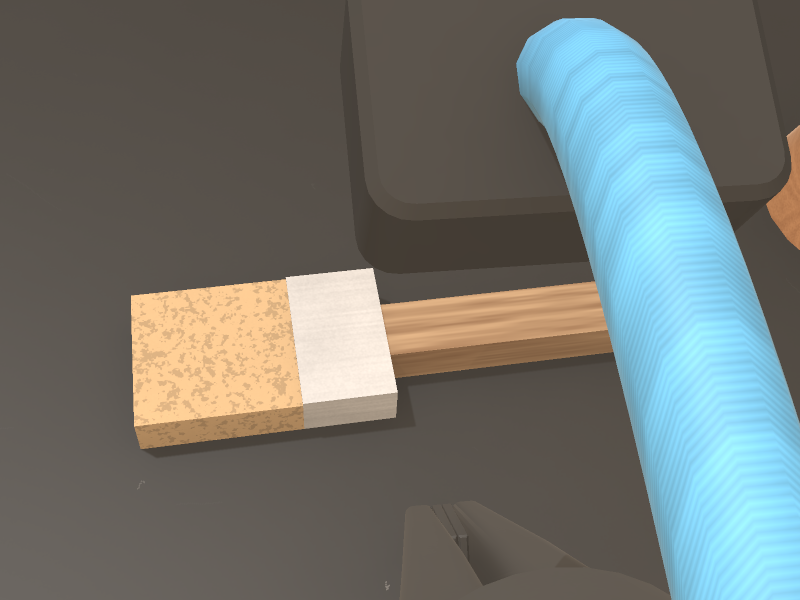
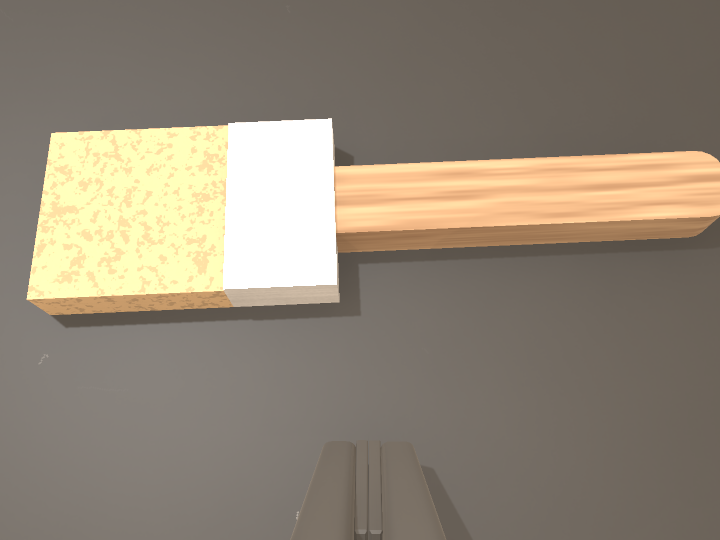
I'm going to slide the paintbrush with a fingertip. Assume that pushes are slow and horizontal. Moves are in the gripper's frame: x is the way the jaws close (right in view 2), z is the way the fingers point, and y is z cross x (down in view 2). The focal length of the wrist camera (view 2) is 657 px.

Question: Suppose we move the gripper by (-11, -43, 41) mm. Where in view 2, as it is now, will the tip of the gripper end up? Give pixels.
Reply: (324, 209)

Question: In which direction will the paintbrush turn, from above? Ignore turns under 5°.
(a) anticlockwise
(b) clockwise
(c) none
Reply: c
